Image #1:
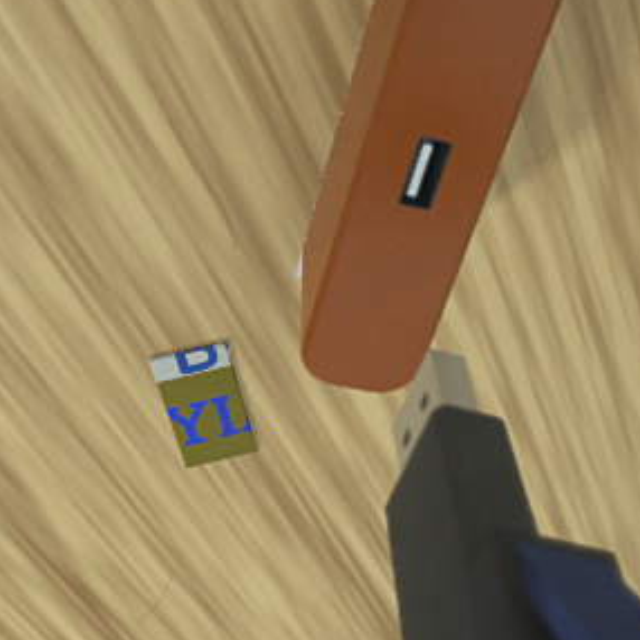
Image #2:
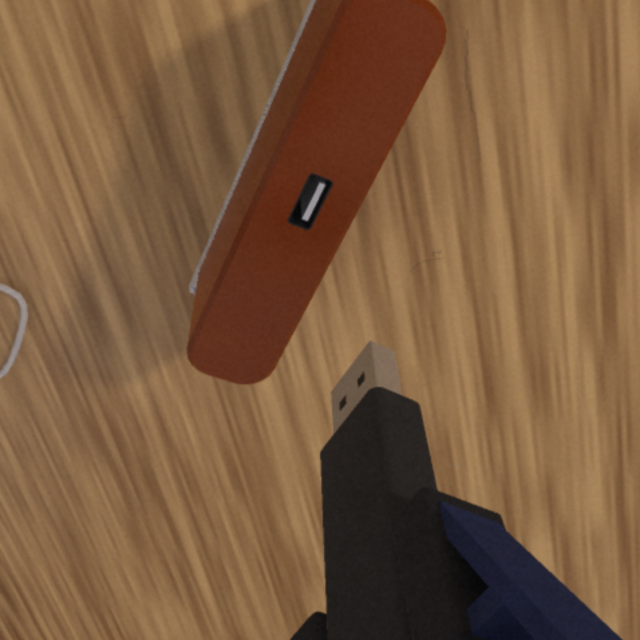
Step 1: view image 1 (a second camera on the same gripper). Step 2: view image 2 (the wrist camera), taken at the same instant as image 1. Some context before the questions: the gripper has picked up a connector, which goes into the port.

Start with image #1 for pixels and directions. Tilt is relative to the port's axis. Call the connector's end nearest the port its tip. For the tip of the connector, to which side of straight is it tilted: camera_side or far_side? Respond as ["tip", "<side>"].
["tip", "far_side"]
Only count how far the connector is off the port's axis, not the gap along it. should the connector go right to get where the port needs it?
yes
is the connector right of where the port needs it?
no
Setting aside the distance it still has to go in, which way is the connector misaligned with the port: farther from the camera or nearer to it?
Nearer
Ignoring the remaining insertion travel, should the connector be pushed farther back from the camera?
Yes.
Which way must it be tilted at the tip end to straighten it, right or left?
right
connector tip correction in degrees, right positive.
2
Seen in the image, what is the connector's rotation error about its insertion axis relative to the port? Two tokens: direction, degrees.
clockwise 5
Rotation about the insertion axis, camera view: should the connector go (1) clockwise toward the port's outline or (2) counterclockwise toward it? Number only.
2
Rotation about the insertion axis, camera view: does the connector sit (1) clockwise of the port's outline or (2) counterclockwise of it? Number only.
1
